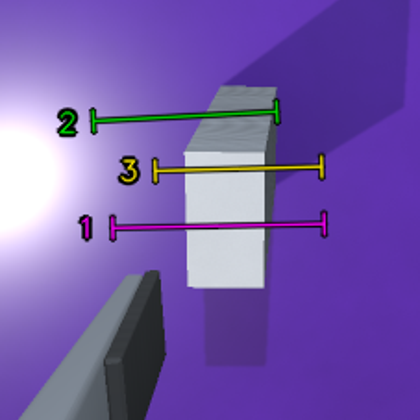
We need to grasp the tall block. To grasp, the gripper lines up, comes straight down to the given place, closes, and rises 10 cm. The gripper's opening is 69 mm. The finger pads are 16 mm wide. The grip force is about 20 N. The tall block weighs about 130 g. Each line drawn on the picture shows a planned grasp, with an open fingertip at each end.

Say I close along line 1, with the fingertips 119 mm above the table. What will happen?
The fingers miss it, and close on air.
